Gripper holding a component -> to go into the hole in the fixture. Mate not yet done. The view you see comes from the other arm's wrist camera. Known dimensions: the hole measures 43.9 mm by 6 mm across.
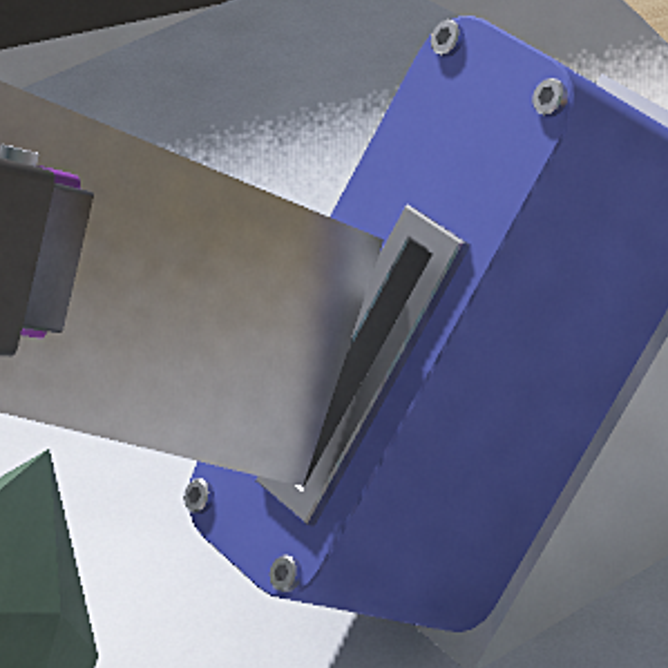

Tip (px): (335, 360)
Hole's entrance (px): (354, 364)
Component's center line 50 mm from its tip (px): (105, 285)
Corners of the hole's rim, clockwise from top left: (408, 238), (431, 253), (301, 488), (280, 470)
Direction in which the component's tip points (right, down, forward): [0.57, 0.15, 0.81]
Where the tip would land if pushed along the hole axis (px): (349, 365)
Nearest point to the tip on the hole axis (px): (340, 359)
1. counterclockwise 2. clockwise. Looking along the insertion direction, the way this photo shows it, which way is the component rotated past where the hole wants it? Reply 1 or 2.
1
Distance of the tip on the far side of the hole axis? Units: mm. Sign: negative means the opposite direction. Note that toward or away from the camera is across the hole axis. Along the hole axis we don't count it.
0.9
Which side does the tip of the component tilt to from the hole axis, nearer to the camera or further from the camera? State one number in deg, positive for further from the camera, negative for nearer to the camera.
1.2
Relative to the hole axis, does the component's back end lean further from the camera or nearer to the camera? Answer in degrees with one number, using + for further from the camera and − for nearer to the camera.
-1.2
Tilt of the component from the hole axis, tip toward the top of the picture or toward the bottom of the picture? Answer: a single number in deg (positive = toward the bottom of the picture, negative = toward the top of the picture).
-0.6
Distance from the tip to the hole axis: 1.1 mm
